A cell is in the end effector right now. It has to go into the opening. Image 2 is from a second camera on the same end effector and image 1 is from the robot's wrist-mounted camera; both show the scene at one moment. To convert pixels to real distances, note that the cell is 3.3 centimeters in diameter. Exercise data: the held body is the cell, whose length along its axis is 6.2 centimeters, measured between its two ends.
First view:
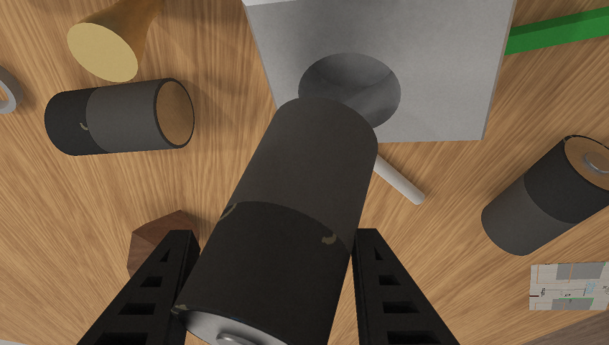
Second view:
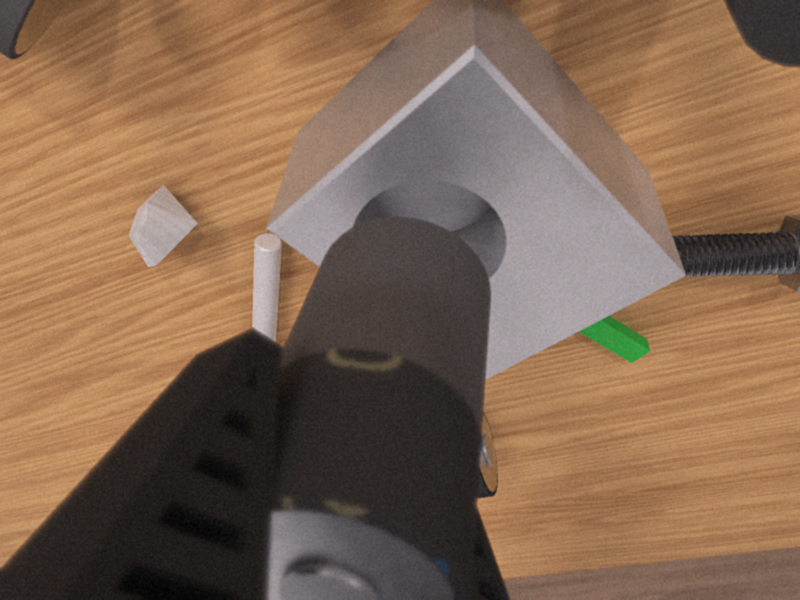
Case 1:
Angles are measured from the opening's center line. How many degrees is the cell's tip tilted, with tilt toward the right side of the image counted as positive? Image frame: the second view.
5°
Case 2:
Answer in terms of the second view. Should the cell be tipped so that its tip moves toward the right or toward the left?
Its tip should move toward the left.
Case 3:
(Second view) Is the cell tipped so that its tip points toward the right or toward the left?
Its tip points toward the right.
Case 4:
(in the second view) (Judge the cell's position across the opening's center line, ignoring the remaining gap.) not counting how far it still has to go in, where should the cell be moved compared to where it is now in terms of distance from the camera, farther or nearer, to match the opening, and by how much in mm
farther, 4.5 mm
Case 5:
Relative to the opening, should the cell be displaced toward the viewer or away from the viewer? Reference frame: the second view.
Away from the viewer
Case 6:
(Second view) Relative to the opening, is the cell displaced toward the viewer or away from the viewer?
Toward the viewer
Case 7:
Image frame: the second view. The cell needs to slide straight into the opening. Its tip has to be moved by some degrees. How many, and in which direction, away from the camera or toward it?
8 degrees, toward the camera.
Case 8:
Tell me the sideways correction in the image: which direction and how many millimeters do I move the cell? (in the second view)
Right, 4.3 mm
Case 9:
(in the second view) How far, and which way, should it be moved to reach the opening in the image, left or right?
4.3 mm right
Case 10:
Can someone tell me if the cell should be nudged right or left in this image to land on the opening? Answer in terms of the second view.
It should be nudged right.
